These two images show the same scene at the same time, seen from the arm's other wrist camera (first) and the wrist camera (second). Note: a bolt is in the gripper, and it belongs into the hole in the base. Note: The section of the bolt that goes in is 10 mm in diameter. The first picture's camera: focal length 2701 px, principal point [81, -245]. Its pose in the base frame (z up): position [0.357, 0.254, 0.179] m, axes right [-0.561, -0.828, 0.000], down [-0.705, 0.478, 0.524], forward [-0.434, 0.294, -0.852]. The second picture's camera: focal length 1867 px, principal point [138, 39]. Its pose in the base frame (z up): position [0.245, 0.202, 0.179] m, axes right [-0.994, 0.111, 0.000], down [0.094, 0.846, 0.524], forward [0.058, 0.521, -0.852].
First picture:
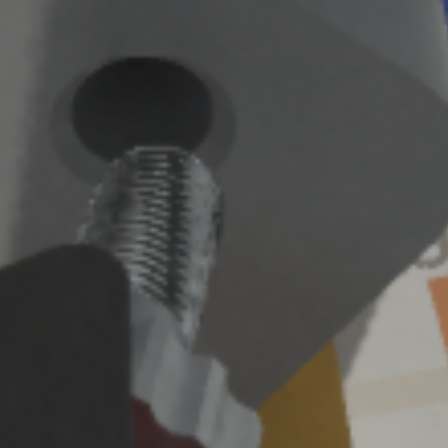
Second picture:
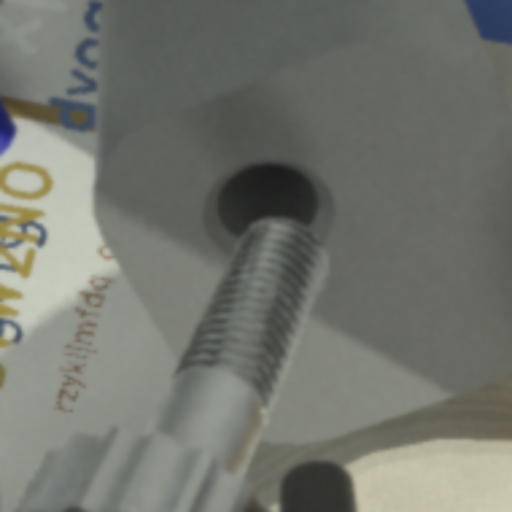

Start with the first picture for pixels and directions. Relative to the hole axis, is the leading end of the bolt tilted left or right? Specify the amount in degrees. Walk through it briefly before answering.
Leading end at [161, 203]
10 mm back along its center line: [144, 259]
If it were straight, that would be at [164, 296]
The difference has a component of 19.6 px left
At about 14.05 px/mm, that's 19.6 / 14.05 = 1.4 mm
Its rear end leans asin(1.4 / 10) = 8° that way, so its leading end points right
Answer: 8 degrees right

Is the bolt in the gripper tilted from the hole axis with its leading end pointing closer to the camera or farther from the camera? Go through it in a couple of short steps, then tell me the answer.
Leading end at [161, 203]
10 mm back along its center line: [144, 259]
If it were straight, that would be at [164, 296]
The difference has a component of 31.7 px closer to the camera
At about 10.53 px/mm, that's 31.7 / 10.53 = 3.0 mm
Its rear end leans asin(3.0 / 10) = 17° that way, so its leading end points farther from the camera
Answer: farther

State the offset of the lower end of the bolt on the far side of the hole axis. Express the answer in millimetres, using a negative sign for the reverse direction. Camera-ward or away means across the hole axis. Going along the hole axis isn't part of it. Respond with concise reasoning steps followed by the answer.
The first picture: leading end at [161, 203], hole at [142, 126]
The second picture: leading end at [285, 254], hole at [268, 214]
Let g be the gap along the axis, d the offset away from the first picture's camera, and s the offset to the right in the first picture
s ≈ 1.2 mm
In the first picture it looks 5.7 mm out along the axis: 0.64 g + 0.77 d = 5.7
In the second picture it looks 1.3 mm across the axis (right is positive): 0.85 d + 0.53 s = 1.3
Solving: g = 8.0 mm, d = 0.8 mm
Answer: 0.8

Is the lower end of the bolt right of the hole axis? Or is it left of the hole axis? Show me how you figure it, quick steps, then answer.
Leading end at [161, 203], hole at [142, 126]
Gap along the axis ≈ 7.9 mm
Pushed straight in, it lands at [158, 134]
Its miss has a component of 15.7 px right
Scale that way ≈ 12.99 px/mm
Offset = 15.7 / 12.99 = 1.2 mm
Answer: right
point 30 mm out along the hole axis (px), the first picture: [151, 412]
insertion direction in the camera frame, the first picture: [0.00, -0.52, 0.85]
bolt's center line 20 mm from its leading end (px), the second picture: [229, 376]
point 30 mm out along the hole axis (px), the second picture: [287, 406]
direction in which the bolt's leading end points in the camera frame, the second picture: [0.33, -0.49, 0.81]
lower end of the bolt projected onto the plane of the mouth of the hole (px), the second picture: [280, 208]
